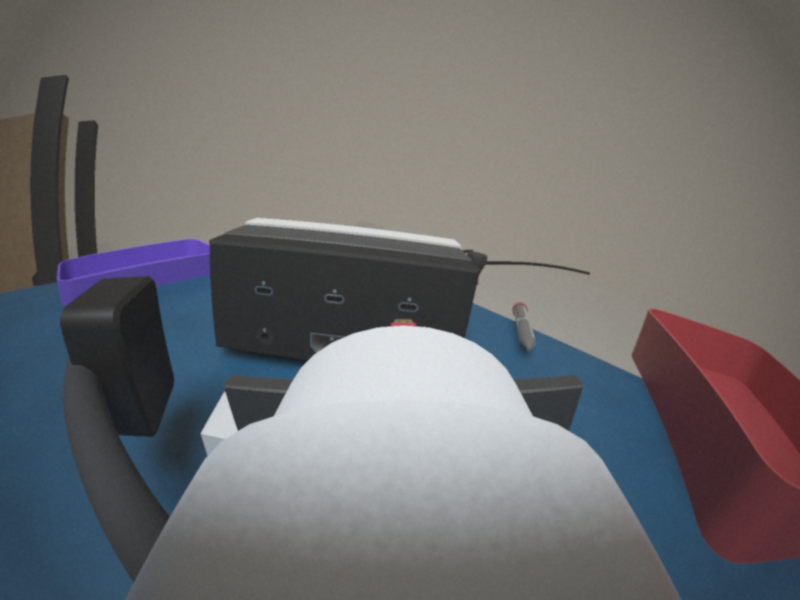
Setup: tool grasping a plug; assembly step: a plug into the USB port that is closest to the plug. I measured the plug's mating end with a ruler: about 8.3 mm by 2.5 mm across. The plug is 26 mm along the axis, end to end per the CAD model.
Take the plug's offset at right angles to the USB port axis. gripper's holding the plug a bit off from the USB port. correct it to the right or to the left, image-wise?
to the right

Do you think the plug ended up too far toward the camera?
Yes

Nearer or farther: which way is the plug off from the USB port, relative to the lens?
Nearer

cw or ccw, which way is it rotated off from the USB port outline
ccw

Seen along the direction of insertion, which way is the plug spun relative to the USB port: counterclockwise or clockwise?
It's spun counterclockwise.
